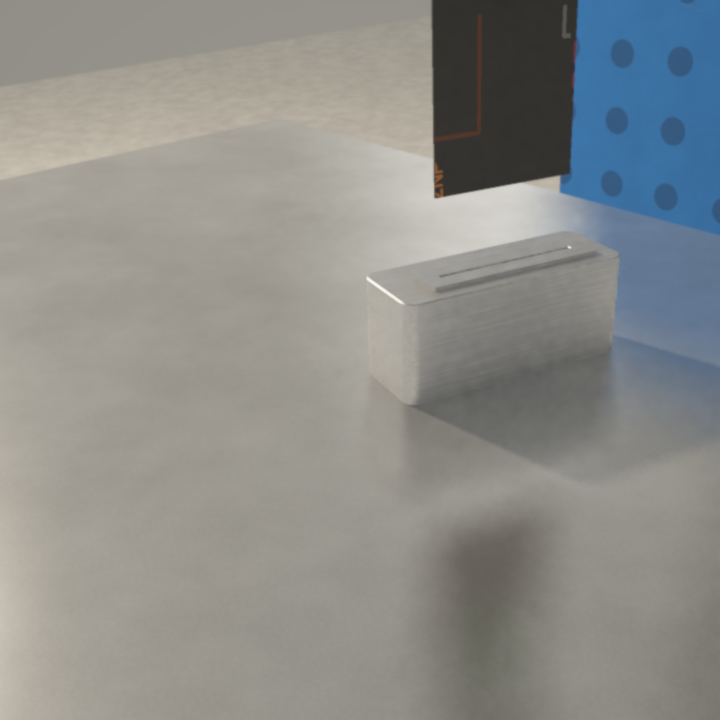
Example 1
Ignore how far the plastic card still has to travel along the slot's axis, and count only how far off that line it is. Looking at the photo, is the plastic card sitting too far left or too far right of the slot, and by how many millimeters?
Too far left, 1.8 mm

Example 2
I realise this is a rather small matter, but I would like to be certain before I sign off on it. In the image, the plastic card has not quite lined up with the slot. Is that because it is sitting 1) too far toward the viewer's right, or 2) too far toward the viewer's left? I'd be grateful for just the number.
2

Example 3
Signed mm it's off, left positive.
1.8 mm
